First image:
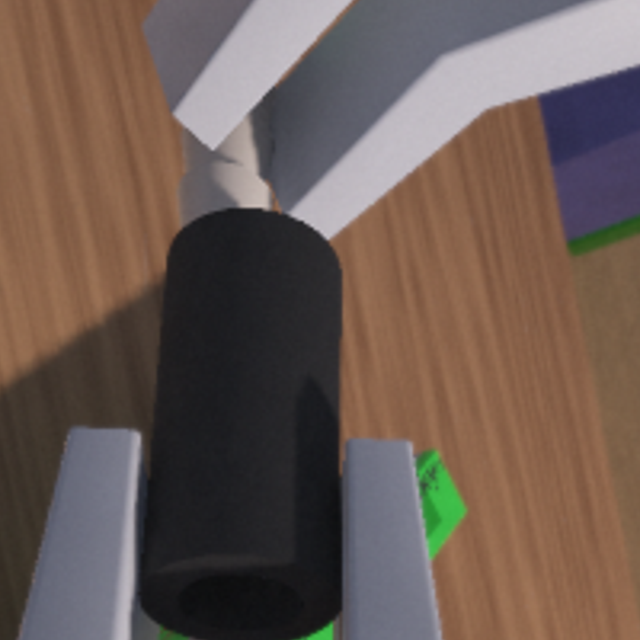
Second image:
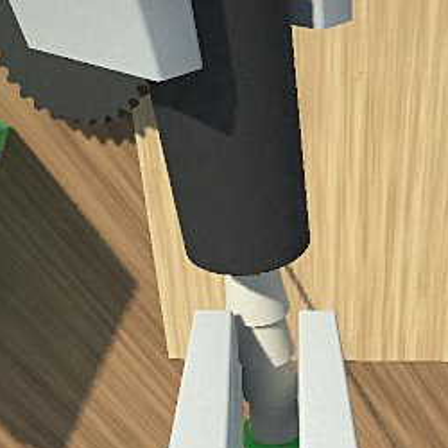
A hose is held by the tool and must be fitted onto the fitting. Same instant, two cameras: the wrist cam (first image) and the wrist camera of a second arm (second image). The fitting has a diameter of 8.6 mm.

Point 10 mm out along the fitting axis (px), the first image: [217, 347]
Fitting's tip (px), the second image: [250, 263]
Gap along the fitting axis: 5.1 mm
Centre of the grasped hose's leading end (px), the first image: [255, 270]
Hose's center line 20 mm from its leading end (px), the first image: [246, 473]
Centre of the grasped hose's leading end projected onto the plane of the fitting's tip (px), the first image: [256, 224]
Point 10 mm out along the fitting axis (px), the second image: [238, 186]
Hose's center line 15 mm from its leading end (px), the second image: [227, 108]
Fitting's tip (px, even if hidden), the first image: [222, 256]
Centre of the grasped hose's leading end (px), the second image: [248, 245]
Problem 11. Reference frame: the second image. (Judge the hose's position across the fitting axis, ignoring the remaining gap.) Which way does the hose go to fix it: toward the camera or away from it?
Away from the camera, 5.1 mm.
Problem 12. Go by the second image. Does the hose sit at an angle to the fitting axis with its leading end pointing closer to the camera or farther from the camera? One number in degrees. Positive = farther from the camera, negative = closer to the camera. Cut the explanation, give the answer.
-0.1
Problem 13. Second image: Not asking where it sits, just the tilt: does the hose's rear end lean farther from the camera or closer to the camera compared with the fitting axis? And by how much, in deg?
0.1° farther
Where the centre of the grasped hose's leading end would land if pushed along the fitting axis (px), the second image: [254, 283]
